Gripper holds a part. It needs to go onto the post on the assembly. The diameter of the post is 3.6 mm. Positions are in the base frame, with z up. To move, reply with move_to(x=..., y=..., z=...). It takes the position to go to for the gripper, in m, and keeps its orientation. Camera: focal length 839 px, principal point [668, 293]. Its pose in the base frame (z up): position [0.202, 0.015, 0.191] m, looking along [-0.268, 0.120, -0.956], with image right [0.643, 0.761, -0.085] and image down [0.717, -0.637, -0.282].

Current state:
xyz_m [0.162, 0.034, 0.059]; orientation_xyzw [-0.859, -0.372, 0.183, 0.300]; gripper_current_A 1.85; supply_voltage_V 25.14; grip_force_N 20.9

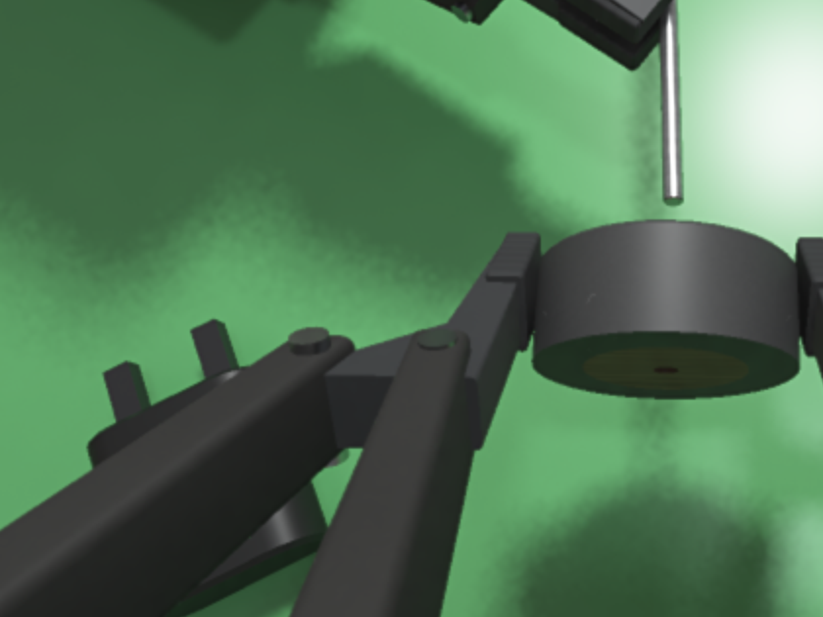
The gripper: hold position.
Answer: move_to(x=0.162, y=0.034, z=0.059)
